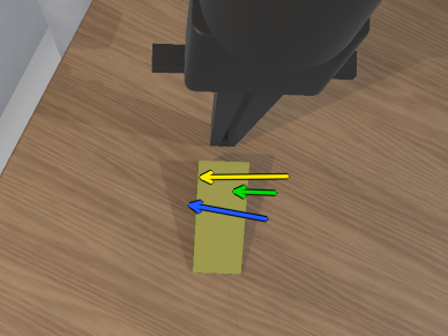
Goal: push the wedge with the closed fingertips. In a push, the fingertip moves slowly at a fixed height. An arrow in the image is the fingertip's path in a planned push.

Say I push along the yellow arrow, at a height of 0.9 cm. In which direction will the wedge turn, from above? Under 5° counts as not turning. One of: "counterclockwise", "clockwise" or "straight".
counterclockwise
